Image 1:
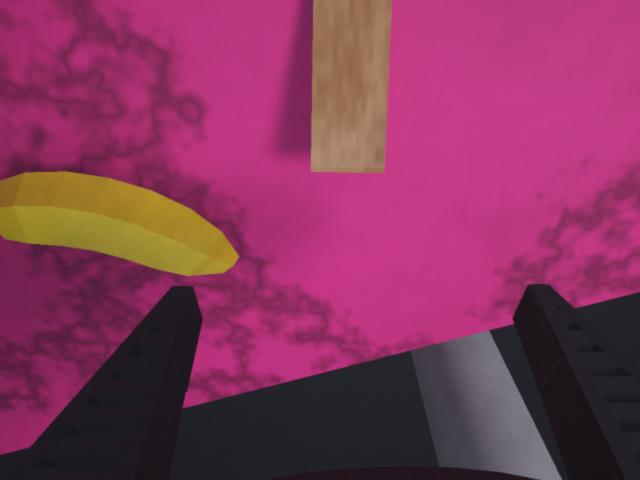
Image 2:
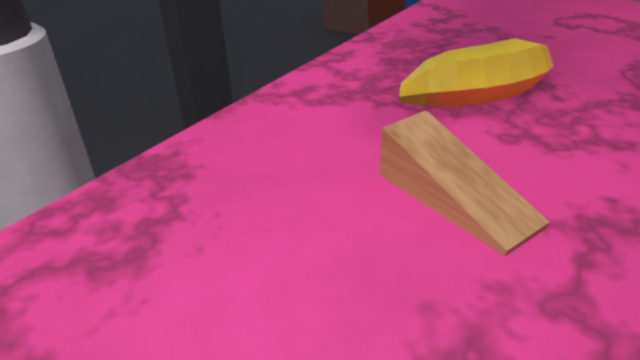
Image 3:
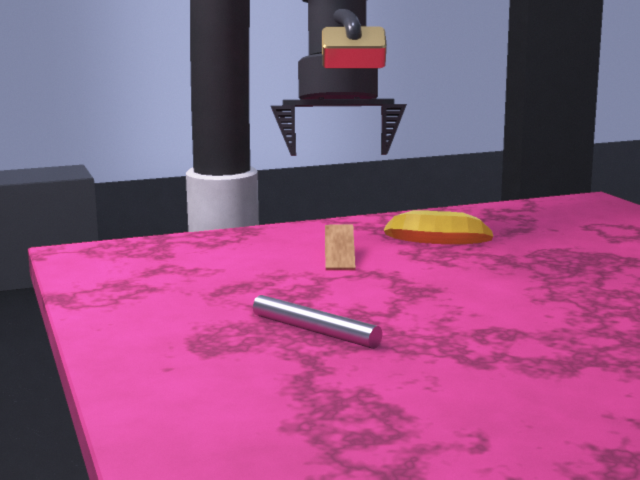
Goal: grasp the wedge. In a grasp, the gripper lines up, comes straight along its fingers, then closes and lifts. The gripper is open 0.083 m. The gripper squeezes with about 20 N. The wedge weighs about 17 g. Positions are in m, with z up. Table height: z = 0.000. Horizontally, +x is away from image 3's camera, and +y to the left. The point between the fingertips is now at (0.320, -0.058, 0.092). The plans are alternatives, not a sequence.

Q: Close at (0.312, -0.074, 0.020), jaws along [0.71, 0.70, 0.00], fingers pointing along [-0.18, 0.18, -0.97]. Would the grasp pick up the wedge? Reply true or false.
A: false

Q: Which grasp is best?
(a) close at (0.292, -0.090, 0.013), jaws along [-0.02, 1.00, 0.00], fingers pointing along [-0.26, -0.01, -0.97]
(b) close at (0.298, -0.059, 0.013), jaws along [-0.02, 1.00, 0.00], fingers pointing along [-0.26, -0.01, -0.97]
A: (b)

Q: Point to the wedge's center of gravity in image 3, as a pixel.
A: (339, 248)

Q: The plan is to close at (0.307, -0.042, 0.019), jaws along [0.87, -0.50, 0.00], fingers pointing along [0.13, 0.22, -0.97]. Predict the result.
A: It slips out as the fingers close.

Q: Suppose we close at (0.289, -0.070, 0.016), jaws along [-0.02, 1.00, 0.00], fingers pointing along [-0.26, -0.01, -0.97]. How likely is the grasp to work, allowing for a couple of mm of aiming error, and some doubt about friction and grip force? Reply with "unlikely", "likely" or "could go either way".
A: likely

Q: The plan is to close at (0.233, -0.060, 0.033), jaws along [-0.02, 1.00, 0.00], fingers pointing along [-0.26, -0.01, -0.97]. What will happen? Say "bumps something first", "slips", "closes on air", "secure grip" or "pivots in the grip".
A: closes on air

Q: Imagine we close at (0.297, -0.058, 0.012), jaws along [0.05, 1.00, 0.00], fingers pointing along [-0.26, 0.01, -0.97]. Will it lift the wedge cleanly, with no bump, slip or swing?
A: Yes

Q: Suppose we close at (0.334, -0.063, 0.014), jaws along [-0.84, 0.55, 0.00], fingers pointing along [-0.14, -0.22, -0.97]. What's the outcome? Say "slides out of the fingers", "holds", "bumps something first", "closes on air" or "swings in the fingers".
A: bumps something first

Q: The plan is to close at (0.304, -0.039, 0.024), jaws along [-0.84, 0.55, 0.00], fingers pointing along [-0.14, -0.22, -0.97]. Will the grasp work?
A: No

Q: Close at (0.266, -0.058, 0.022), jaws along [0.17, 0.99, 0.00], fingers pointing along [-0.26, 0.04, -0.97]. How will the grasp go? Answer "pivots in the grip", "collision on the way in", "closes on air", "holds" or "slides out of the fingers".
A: closes on air
